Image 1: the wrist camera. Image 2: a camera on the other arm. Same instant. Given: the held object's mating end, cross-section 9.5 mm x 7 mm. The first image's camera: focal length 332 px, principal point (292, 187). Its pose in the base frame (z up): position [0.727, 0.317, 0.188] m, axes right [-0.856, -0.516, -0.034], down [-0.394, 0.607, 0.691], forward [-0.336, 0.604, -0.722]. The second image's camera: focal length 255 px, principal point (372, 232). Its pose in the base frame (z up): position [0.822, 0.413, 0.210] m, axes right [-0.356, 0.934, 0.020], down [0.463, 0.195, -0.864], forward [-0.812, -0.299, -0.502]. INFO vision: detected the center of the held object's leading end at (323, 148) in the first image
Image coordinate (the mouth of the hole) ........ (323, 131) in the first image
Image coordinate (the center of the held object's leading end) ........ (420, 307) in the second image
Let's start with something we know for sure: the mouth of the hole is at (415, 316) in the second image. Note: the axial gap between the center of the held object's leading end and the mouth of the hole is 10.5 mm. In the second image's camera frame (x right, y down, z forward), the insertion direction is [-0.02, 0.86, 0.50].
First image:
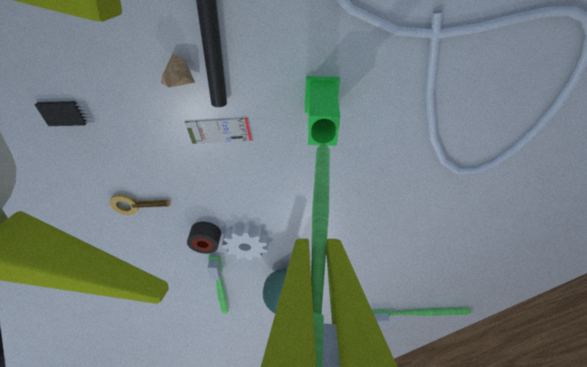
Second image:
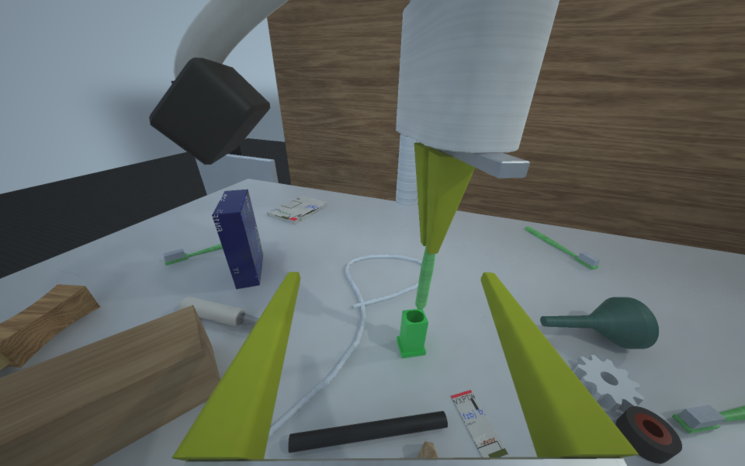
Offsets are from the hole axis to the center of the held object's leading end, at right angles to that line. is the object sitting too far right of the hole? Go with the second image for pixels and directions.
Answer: yes
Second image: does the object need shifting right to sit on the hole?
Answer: no
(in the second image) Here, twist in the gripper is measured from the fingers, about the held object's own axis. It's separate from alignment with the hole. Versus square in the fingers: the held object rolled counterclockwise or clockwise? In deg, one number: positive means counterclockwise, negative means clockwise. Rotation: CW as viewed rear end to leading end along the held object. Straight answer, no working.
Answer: -0.1
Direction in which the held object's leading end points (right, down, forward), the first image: [0.09, -0.68, 0.73]
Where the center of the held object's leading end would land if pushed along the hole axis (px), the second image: (418, 316)
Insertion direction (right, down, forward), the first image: [0.03, -0.69, 0.72]
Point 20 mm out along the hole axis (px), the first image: (324, 155)
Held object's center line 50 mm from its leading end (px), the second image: (428, 260)
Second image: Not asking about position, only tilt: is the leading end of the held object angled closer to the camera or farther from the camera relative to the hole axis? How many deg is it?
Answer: Farther, 3.3°
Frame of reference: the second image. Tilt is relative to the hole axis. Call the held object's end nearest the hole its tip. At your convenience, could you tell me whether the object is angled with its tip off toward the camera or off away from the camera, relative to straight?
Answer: Away
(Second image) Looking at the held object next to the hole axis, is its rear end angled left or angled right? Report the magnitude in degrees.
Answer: Right, 0.7°
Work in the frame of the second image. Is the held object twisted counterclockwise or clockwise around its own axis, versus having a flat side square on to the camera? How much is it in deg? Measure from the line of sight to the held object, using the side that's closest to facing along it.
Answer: Can't tell exactly from this view: somewhere between 21.0° counterclockwise and 49.0° counterclockwise. I'd look again from closer, or from another side.
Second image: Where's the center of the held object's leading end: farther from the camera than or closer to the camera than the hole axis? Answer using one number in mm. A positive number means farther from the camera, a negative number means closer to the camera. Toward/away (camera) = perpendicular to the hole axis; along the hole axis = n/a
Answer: +1.0
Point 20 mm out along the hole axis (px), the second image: (417, 298)
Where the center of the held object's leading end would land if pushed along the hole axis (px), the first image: (322, 136)
